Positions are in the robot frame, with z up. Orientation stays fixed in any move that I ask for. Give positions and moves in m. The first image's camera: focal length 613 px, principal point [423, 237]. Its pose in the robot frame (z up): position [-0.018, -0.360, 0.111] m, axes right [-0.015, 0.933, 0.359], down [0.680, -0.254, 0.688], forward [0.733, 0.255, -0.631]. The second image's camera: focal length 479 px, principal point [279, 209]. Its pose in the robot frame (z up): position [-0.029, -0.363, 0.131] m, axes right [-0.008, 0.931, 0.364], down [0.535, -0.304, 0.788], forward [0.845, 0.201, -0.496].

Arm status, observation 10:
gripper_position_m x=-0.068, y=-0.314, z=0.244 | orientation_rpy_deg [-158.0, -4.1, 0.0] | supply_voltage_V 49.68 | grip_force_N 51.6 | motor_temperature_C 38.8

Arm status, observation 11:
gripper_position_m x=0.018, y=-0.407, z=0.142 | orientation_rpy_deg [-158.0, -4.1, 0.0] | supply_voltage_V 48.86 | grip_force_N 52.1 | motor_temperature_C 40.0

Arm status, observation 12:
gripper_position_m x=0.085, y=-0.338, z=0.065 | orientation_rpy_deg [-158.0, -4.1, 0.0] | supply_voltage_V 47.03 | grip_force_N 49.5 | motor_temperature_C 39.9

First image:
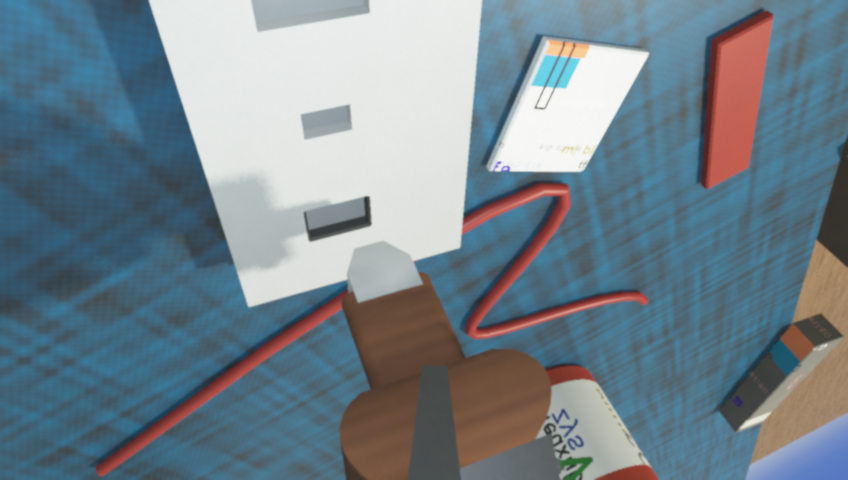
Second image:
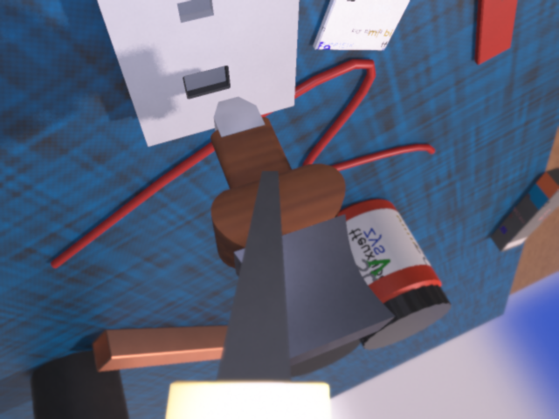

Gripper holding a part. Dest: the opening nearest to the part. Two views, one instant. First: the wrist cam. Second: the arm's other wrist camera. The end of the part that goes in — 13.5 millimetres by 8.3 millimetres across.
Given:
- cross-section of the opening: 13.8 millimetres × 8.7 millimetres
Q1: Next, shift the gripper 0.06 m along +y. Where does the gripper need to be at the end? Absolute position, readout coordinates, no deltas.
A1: x=0.085, y=-0.278, z=0.065
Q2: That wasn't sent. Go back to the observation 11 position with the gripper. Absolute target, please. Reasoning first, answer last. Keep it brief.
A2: Now at x=0.085, y=-0.338, z=0.065
Move by x=-0.067, y=-0.069, z=0.077
x: 0.085 - 0.067 = 0.018
y: -0.338 - 0.069 = -0.407
z: 0.065 + 0.077 = 0.142
Final answer: x=0.018, y=-0.407, z=0.142
